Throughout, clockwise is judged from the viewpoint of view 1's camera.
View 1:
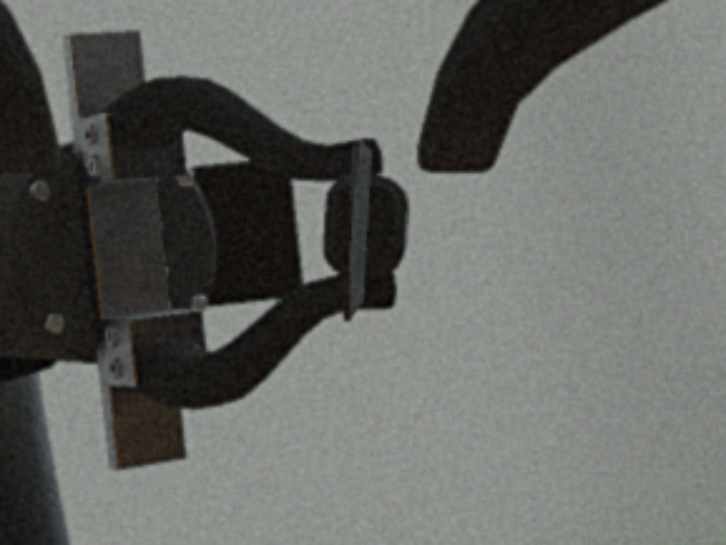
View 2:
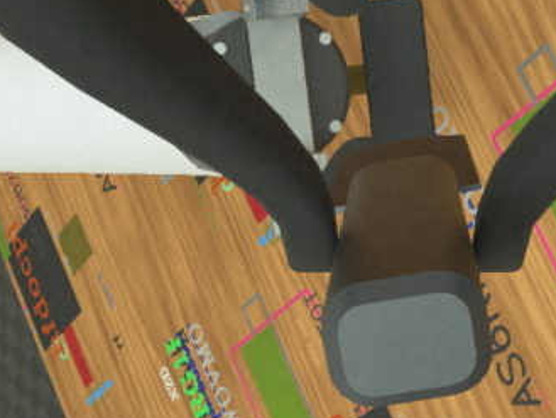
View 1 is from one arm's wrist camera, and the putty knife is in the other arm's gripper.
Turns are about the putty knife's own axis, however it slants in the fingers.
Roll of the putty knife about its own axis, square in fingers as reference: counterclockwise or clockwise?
clockwise
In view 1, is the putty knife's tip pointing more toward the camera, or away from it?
toward
